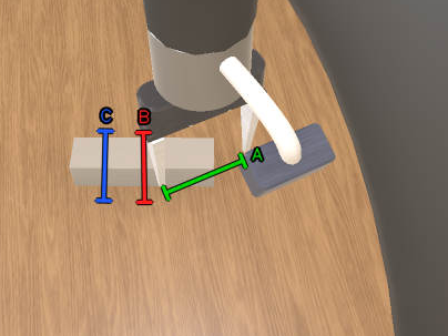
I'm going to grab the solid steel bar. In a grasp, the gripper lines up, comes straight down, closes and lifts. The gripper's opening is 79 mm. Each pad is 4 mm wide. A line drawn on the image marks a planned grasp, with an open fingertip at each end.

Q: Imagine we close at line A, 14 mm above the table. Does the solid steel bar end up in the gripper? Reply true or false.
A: false
